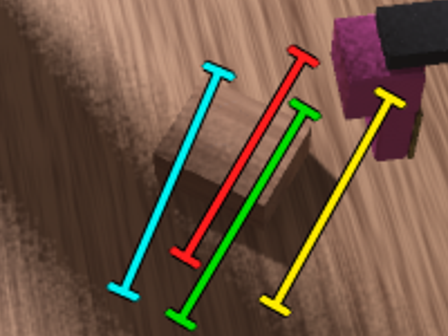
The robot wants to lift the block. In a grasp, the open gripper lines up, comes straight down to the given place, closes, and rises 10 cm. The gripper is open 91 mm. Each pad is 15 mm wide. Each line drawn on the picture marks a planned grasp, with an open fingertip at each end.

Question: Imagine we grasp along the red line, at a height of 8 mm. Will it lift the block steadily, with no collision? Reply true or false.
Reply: true
